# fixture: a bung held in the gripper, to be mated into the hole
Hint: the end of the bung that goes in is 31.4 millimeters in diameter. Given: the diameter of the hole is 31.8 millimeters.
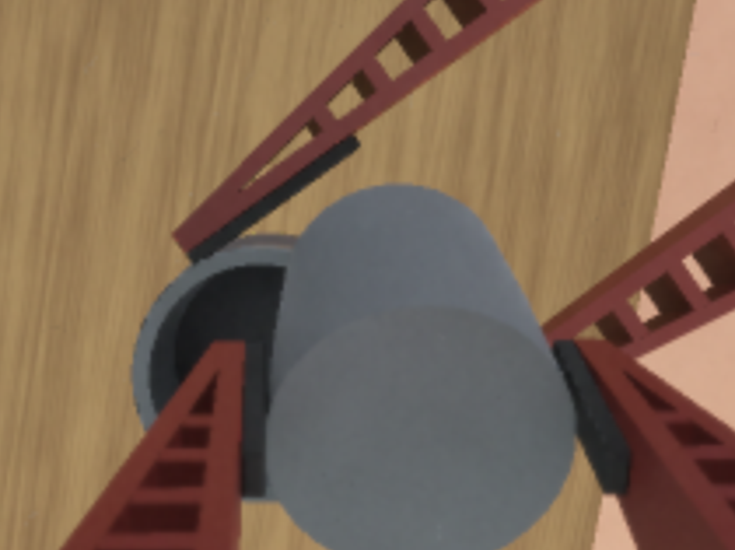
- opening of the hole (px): (259, 376)
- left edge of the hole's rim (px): (148, 376)
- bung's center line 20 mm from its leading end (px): (405, 359)
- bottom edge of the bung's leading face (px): (388, 380)
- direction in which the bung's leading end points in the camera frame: [0.01, -0.51, 0.86]
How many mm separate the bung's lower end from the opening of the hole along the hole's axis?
Can't tell exactly from nearly end-on: probably 13 to 35 mm. A side view would help.
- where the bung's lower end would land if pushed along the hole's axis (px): (386, 282)
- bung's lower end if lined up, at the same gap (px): (255, 387)
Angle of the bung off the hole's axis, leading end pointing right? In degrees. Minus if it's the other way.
-1.5
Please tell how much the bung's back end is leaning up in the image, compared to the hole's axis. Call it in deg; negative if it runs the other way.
-23.8
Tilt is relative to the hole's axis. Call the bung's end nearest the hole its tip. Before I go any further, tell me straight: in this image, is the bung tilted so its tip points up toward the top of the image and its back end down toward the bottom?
Yes
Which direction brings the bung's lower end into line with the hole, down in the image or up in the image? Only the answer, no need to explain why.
down
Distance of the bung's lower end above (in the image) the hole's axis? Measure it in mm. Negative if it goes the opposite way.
13.4
